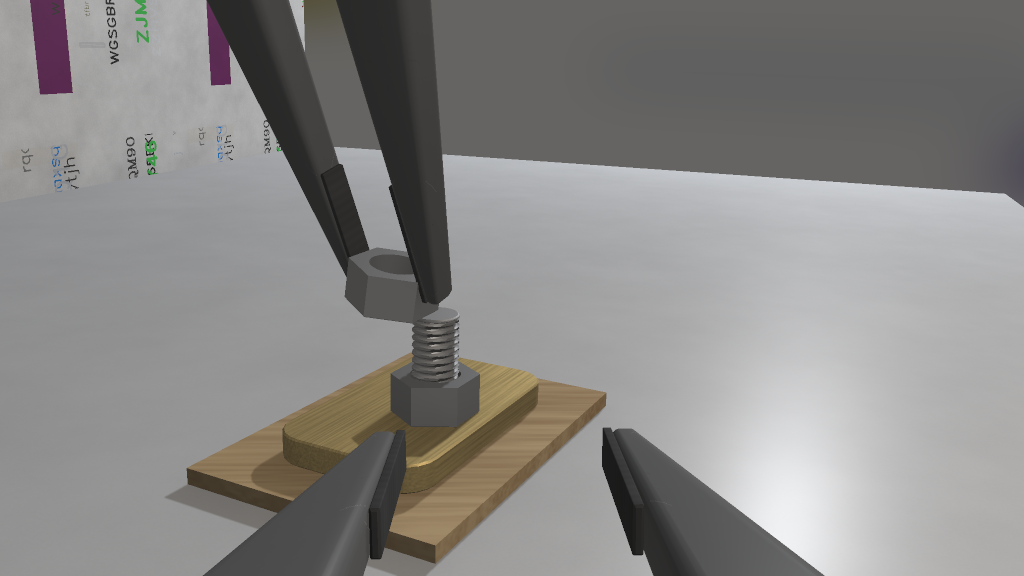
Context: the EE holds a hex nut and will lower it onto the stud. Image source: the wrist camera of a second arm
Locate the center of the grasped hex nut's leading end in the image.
(391,304)

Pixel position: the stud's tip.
(435,313)

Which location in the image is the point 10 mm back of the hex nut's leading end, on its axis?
(395,275)

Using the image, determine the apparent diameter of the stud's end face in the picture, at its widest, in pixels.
44 px

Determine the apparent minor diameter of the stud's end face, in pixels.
13 px

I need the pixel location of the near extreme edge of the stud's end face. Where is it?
(436,319)

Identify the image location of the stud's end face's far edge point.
(435,307)

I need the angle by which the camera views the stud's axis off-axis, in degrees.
73°

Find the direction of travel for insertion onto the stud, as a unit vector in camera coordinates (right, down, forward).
[-0.03, 0.96, 0.26]

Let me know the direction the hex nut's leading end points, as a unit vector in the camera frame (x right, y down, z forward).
[-0.17, 0.92, 0.36]

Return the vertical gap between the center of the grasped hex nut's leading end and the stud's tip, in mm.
5 mm

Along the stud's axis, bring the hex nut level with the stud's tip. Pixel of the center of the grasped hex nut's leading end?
(391,318)

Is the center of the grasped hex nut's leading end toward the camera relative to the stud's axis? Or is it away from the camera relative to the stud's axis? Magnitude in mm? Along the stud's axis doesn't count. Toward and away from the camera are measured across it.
toward, 6 mm

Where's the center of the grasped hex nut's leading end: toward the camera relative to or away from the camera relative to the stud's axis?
toward

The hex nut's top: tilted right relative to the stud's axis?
yes

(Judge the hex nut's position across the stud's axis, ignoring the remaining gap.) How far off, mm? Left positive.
14 mm

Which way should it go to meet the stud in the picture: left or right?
Right

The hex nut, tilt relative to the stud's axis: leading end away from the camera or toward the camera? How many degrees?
away, 7°

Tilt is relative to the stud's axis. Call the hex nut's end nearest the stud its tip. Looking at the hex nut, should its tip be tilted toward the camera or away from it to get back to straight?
toward
